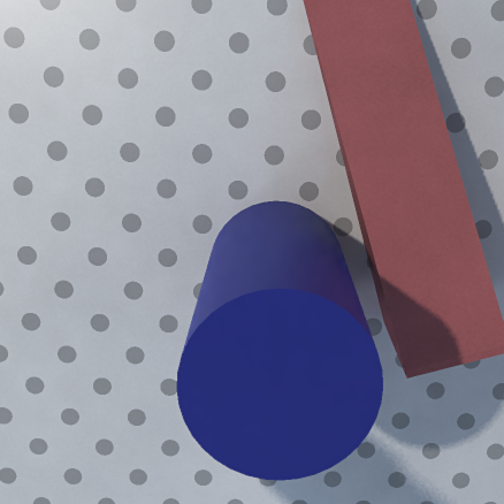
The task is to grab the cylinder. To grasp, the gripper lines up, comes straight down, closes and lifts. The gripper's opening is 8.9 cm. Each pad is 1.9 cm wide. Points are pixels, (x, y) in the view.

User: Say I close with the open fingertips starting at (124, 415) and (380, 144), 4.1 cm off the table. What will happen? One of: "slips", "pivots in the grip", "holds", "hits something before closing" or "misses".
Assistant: holds
